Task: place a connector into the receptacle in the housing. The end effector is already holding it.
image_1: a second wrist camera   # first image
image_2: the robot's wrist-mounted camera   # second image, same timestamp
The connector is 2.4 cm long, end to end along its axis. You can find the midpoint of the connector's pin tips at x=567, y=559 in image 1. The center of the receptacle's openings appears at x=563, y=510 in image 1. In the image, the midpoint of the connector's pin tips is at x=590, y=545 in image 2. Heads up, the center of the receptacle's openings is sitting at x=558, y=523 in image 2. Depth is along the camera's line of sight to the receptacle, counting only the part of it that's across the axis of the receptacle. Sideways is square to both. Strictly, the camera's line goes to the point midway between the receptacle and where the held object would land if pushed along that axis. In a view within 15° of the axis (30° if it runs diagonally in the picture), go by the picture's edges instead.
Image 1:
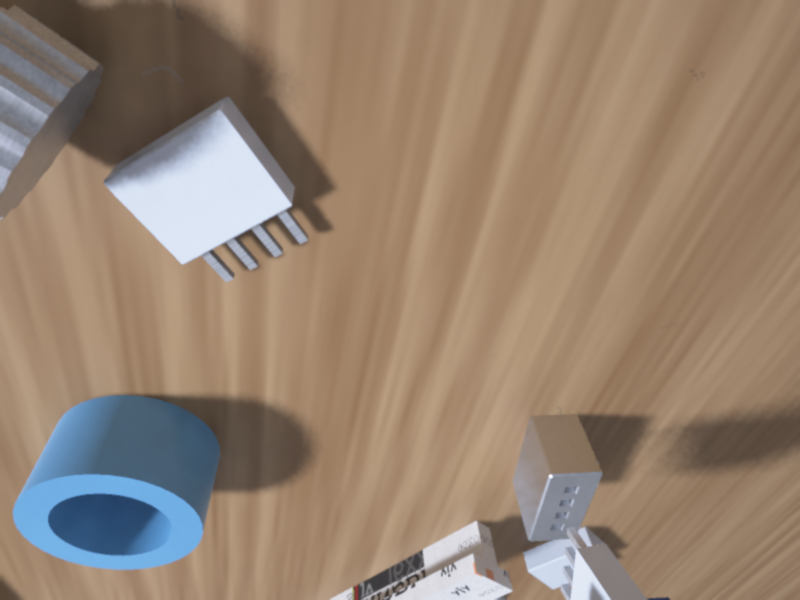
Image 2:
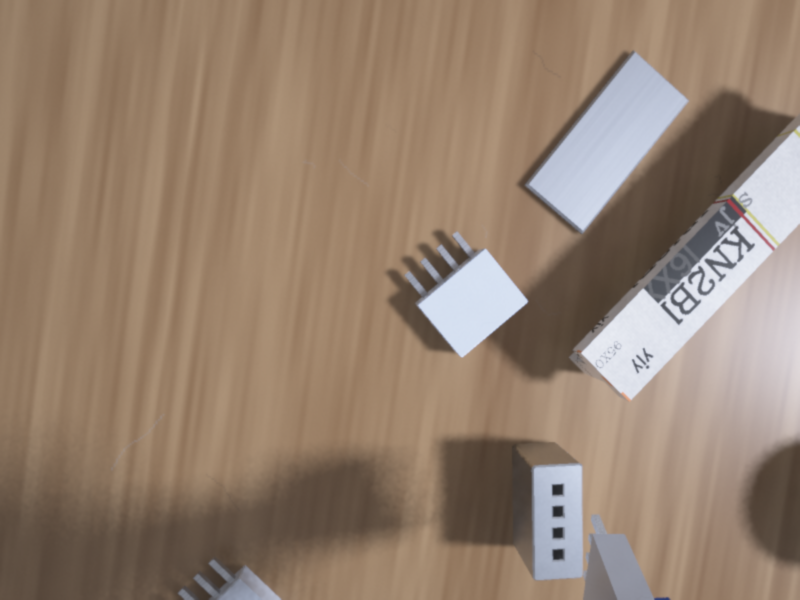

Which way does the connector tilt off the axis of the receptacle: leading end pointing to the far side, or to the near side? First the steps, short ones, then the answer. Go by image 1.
If it were straight, the connector would be seen about 66° from end-on
It's seen about 52° from end-on
Its tail end leans 66 - 52 = 14° to the near side, so its leading end points to the far side
=> far side

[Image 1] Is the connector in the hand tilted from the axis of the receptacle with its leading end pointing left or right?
left

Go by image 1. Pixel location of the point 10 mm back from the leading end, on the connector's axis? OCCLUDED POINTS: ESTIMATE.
x=592, y=598

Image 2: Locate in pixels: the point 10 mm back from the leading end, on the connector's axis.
x=605, y=586

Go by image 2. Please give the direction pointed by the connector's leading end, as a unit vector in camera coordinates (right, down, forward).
[0.04, -0.36, 0.93]

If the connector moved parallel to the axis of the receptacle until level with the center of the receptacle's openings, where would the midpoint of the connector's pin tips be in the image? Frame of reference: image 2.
x=570, y=521

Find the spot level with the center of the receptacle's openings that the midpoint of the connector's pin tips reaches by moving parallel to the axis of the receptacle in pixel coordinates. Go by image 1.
x=551, y=510

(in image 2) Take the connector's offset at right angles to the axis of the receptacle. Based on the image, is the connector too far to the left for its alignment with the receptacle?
No

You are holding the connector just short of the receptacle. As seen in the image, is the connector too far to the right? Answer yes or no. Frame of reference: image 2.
Yes
